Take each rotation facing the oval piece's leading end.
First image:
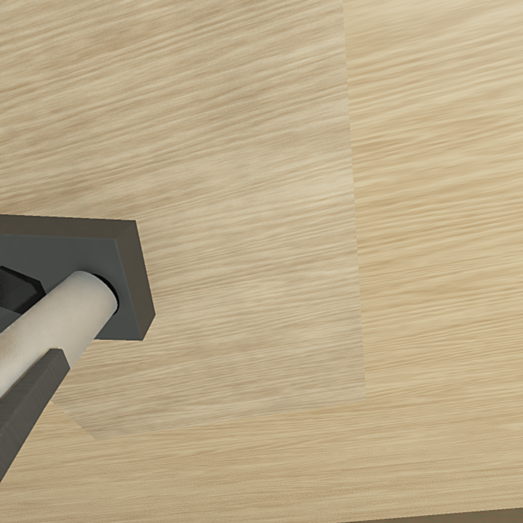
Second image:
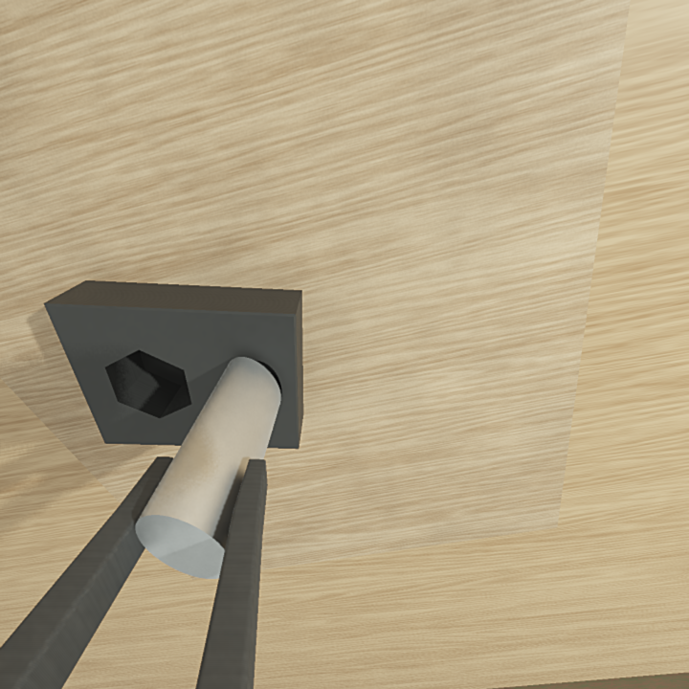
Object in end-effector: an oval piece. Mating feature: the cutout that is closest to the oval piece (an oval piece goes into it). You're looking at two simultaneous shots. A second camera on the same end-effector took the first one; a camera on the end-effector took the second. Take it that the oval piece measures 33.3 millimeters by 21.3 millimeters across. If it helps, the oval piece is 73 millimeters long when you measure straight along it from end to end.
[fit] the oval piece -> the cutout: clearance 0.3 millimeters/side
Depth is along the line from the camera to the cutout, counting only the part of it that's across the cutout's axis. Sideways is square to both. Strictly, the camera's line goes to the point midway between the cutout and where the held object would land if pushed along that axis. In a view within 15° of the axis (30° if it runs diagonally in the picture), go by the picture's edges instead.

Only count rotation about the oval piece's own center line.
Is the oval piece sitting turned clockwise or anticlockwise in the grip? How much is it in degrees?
clockwise, 25°
